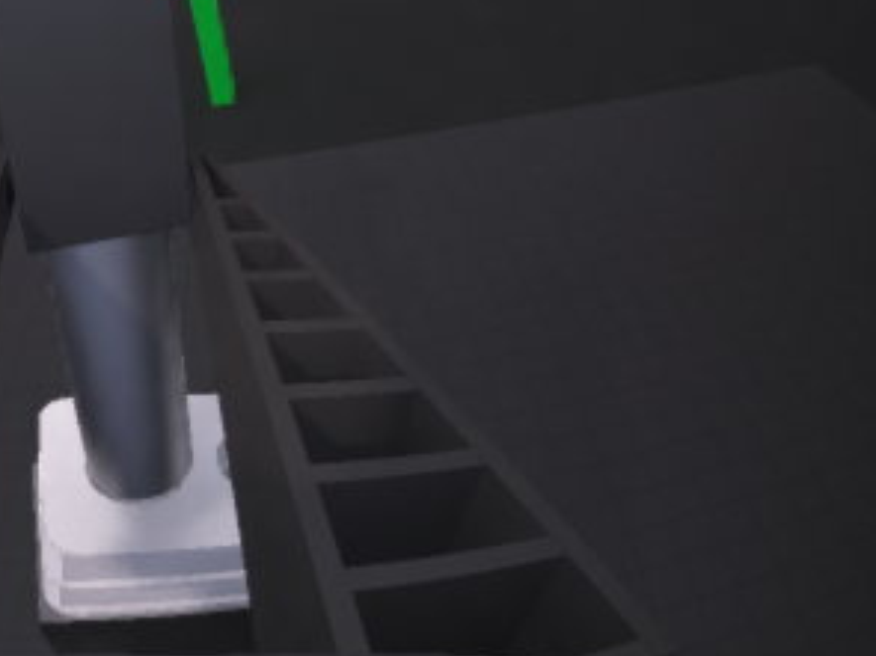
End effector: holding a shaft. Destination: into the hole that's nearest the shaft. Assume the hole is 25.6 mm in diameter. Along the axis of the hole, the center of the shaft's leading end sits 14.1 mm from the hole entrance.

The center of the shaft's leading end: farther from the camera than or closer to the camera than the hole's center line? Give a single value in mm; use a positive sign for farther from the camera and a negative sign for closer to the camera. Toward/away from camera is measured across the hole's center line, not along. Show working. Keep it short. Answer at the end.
Leading end at [140, 460], hole at [135, 467]
Gap along the axis ≈ 14.1 mm
Pushed straight in, it lands at [134, 498]
Its miss has a component of 30.5 px closer to the camera
Scale that way ≈ 2.9 px/mm
Offset = 30.5 / 2.9 = 10.5 mm
Answer: -10.5
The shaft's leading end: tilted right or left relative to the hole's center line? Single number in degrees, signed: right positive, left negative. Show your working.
Leading end at [140, 460]
50 mm back along its center line: [113, 287]
If it were straight, that would be at [163, 286]
The difference has a component of 49.5 px left
At about 5.07 px/mm, that's 49.5 / 5.07 = 9.8 mm
Its back end leans asin(9.8 / 50) = 11° that way, so its leading end points right
Answer: 11
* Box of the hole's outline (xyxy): [84, 433, 184, 505]
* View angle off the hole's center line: 43 deg
